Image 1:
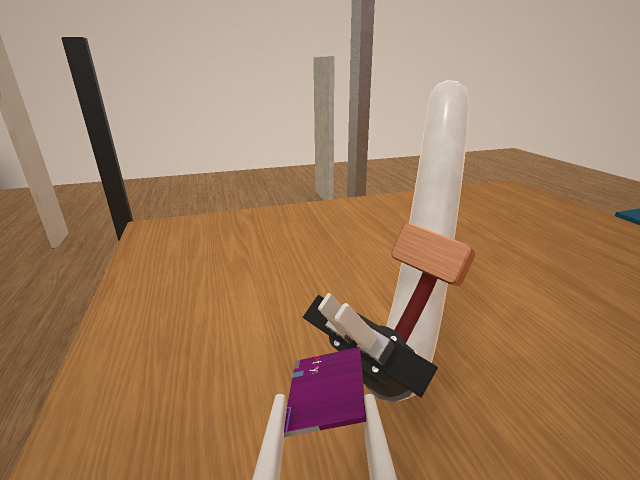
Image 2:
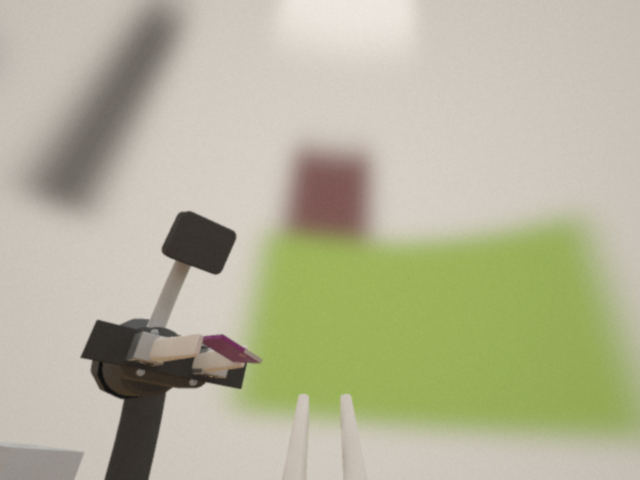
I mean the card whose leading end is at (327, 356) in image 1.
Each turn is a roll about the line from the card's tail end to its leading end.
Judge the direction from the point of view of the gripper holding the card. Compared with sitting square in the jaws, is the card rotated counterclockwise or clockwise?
counterclockwise

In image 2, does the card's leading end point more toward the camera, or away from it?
toward

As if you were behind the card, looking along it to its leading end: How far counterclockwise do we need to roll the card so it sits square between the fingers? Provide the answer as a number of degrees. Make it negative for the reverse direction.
-16

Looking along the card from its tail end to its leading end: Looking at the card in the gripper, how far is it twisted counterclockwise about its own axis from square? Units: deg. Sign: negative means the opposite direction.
+16

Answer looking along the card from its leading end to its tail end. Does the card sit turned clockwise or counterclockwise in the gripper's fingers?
clockwise
